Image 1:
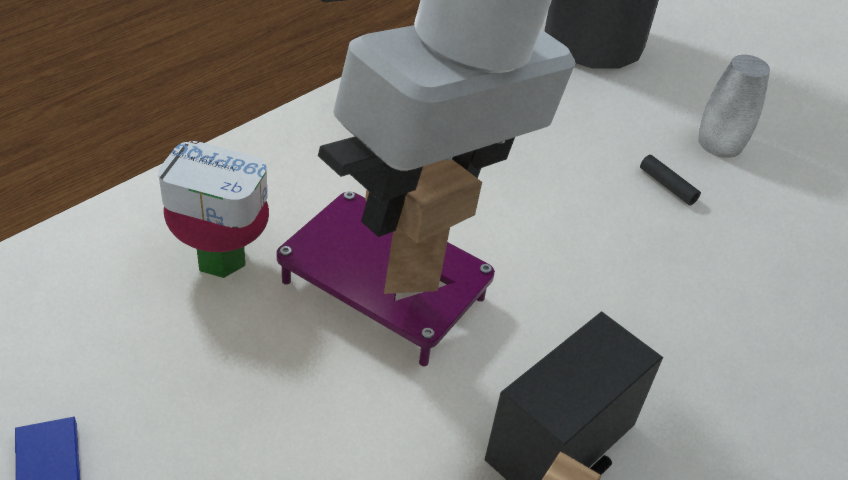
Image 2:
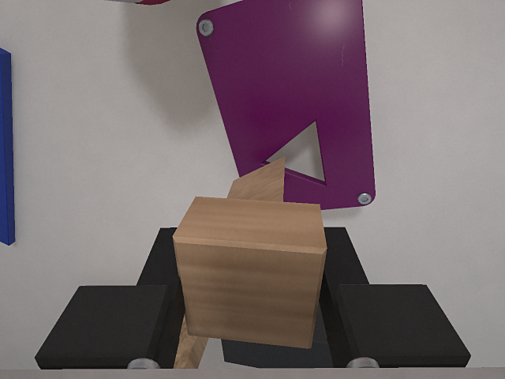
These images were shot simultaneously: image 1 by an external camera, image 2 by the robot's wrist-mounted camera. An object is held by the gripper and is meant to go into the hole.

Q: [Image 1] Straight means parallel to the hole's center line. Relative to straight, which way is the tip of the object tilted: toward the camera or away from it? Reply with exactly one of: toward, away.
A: toward
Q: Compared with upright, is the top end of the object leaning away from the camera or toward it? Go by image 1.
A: away
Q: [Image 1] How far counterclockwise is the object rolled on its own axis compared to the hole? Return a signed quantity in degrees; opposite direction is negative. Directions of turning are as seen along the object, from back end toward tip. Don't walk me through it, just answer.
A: -14
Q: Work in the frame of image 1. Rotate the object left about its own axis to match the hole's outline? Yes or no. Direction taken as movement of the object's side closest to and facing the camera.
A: no
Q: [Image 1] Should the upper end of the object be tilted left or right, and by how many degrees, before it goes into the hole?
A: Left, 2 degrees
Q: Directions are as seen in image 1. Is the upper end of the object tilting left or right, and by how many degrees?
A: Right, 2 degrees
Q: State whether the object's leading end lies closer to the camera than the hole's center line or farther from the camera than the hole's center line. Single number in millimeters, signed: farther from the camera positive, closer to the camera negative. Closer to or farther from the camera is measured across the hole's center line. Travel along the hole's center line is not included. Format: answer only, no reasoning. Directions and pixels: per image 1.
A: -15.8
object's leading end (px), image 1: [407, 283]
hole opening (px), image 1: [416, 277]
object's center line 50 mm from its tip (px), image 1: [420, 206]
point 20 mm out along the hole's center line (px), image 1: [419, 251]
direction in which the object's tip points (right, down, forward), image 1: [-0.13, 0.75, 0.64]
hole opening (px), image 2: [300, 158]
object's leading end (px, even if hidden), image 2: [266, 181]
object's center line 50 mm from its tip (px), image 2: [255, 250]
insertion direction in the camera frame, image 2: [0.20, -0.48, 0.85]
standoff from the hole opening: 12.4 mm
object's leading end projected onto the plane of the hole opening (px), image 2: [270, 170]
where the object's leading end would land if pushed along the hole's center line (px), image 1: [405, 299]
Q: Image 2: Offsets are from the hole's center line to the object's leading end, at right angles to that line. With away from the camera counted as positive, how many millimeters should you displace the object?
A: -10.3 mm
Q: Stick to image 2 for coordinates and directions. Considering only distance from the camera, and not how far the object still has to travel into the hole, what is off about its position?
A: It is too far from the camera
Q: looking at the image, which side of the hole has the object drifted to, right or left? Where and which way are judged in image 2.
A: left
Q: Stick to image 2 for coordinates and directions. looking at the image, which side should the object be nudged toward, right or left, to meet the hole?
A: right
